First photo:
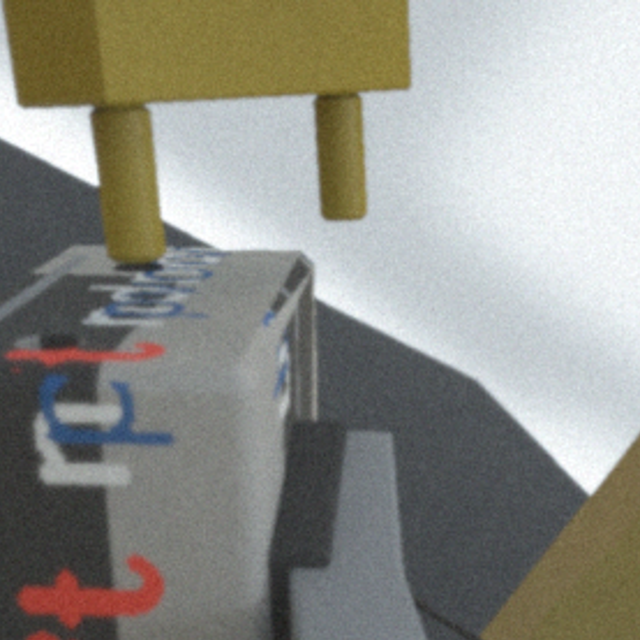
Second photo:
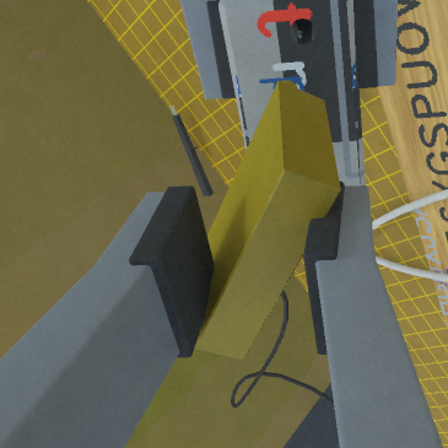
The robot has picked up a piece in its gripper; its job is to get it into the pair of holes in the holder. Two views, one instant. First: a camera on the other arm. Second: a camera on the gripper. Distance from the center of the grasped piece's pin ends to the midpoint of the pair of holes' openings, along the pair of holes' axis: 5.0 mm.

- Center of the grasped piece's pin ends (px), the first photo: (251, 237)
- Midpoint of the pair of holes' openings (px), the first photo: (100, 300)
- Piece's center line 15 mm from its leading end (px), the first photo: (239, 91)
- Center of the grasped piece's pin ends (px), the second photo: (260, 146)
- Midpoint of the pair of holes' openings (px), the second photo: (310, 99)
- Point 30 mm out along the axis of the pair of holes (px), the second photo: (310, 152)
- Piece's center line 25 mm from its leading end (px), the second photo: (260, 199)
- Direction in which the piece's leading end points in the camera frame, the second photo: [-0.15, -0.64, 0.76]
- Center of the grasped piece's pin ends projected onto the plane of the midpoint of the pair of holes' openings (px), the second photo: (261, 138)
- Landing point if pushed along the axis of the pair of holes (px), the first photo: (253, 283)

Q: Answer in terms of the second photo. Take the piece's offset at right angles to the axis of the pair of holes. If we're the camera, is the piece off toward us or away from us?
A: away from us

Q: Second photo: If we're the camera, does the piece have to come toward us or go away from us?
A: toward us

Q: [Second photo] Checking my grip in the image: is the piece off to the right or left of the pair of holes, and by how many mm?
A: Left, 12.3 mm

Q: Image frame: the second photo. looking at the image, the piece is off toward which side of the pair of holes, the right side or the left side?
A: the left side

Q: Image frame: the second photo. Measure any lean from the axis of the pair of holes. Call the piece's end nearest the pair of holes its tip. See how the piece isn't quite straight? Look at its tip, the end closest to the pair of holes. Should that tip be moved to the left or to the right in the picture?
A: Right

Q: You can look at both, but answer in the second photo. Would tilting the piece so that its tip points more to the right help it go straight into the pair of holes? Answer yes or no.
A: yes

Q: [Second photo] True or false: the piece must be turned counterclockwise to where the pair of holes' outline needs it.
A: True

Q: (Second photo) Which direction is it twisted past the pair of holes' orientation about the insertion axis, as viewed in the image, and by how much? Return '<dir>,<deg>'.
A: clockwise,31

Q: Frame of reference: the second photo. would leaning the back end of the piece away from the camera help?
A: no

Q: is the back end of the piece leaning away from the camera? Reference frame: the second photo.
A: yes

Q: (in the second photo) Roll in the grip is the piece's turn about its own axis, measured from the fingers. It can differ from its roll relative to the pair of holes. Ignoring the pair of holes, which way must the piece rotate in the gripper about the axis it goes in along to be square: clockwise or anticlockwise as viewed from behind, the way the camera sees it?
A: anticlockwise

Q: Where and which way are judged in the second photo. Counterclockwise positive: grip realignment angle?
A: +31°
